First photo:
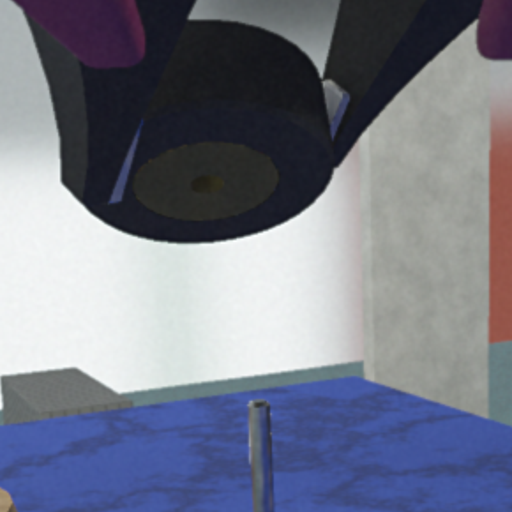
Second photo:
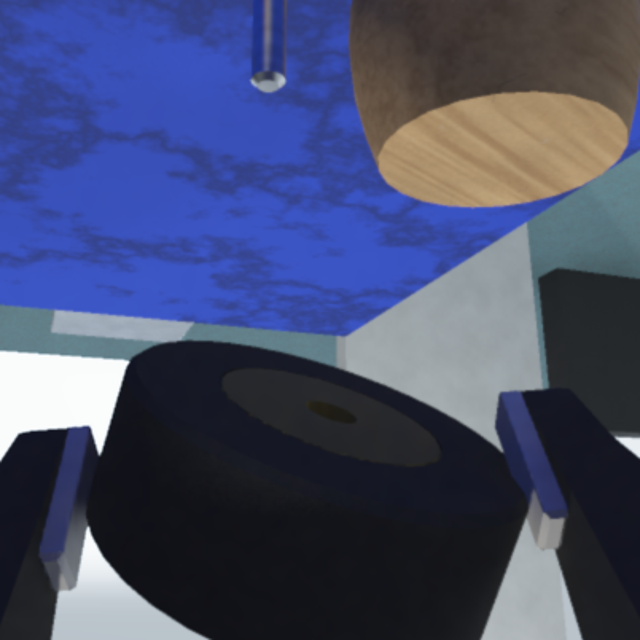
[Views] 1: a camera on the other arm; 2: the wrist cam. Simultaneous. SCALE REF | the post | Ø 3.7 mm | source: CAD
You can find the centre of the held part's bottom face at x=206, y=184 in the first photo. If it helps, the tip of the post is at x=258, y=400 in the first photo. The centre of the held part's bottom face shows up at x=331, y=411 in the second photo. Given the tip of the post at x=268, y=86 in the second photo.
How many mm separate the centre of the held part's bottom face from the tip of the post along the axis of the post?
34.8 mm
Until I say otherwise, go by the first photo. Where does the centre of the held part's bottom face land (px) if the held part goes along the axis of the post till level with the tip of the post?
x=219, y=406
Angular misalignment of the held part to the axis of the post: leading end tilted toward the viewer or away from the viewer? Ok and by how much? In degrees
toward, 31 deg
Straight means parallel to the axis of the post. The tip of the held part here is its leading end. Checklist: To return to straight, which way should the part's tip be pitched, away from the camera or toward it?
The tip should be pitched 31° away from the camera.
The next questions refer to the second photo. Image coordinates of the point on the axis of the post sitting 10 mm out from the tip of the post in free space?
x=266, y=169
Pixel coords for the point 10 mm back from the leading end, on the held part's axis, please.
x=300, y=506
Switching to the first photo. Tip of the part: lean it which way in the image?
Left
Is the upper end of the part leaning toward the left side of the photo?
Yes
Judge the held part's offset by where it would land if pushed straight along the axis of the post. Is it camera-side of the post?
Yes.
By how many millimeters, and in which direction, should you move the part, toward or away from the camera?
2.8 mm away from the camera
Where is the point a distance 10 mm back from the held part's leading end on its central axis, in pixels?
x=200, y=128
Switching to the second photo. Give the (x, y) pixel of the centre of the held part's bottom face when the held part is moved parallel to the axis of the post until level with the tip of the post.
x=328, y=97
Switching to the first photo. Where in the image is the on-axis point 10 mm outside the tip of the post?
x=255, y=340
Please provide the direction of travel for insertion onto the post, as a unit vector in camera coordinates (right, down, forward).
[0.03, 0.98, 0.21]
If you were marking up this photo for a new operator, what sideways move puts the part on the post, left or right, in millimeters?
Right, 6.4 mm
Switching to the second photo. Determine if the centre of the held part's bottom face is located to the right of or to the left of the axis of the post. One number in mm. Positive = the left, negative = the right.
-6.6
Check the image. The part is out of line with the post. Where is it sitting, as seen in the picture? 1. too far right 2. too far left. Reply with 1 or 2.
1
